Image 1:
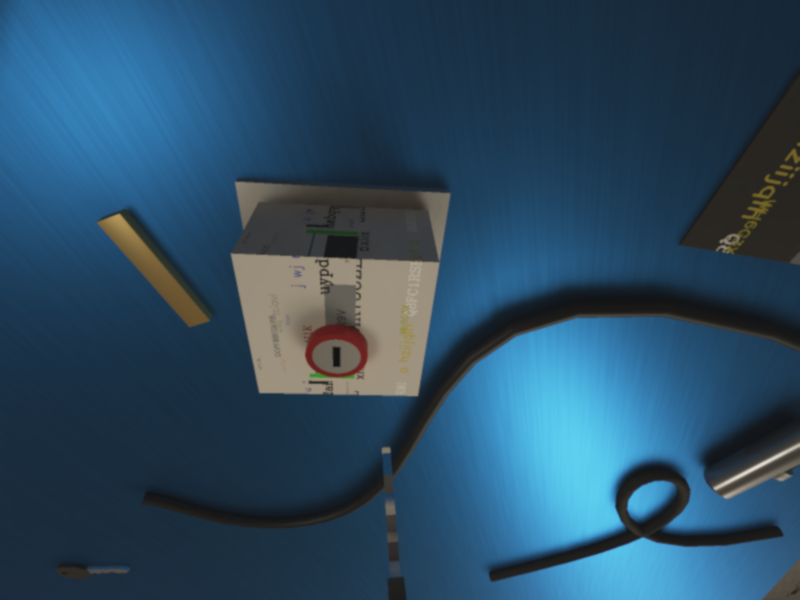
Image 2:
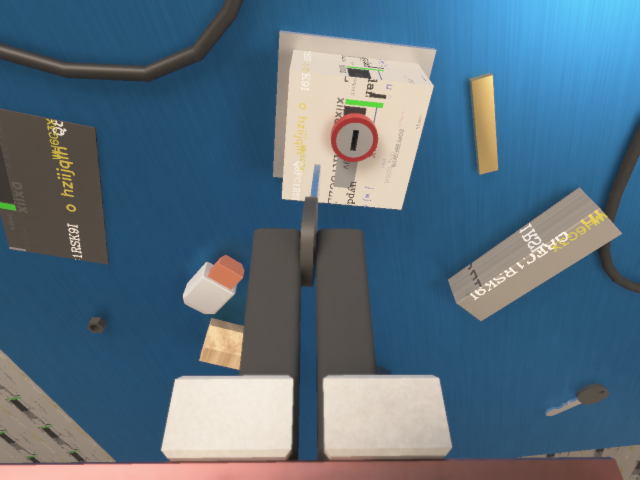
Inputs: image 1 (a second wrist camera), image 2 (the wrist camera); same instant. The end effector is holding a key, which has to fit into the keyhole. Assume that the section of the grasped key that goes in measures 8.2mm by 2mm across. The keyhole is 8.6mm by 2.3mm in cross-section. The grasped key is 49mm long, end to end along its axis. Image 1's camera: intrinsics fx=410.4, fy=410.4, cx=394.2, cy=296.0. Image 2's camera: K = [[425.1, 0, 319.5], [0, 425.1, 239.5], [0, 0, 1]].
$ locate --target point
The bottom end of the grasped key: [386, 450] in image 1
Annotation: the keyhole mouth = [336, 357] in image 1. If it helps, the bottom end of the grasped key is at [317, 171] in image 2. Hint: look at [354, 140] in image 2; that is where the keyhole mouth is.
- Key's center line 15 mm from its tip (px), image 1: [390, 514]
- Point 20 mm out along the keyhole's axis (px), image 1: [330, 413]
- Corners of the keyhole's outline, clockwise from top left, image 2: [353, 129], [359, 130], [355, 150], [349, 150]
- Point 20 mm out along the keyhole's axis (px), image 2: [358, 164]
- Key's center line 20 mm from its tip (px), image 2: [314, 203]
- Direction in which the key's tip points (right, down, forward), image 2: [0.05, -0.59, 0.80]
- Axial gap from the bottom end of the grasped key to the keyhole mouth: 29.8 mm
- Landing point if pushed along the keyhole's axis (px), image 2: [318, 135]
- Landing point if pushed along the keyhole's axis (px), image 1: [384, 359]
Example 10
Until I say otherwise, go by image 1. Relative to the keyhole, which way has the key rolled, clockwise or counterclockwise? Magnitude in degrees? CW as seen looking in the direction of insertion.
5° counterclockwise
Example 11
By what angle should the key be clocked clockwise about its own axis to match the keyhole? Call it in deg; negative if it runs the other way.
5
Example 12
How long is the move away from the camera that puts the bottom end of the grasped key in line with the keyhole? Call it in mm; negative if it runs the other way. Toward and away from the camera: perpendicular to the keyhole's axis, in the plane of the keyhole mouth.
-0.5
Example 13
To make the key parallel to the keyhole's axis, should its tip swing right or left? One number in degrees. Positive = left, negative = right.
-3
